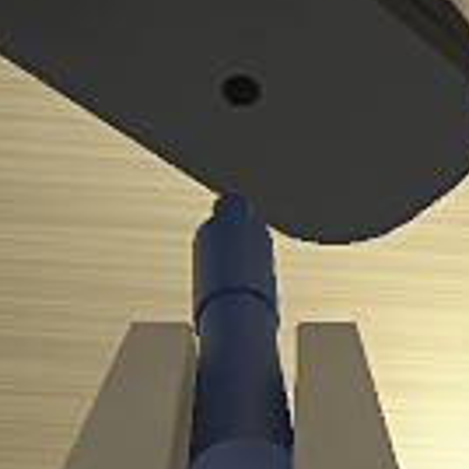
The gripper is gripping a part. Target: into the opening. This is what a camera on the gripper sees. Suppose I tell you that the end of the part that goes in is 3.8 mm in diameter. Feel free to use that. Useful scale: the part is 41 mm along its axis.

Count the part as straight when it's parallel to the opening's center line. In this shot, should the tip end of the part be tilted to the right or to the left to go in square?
It should be tilted to the right.
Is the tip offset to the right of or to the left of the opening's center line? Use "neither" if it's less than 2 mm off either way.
neither
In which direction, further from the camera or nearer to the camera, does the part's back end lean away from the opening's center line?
Nearer
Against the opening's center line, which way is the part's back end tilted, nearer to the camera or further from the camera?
Nearer
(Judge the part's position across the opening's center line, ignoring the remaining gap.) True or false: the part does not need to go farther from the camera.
False
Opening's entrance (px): (240, 91)
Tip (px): (231, 207)
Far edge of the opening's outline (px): (239, 106)
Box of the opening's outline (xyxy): [221, 76, 259, 106]
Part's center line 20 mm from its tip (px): (236, 321)
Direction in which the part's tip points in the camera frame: [-0.09, -0.58, 0.81]
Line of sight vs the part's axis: 30°
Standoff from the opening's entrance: 21 mm
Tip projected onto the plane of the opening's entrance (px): (240, 77)
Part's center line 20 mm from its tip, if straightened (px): (220, 362)
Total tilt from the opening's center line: 15°
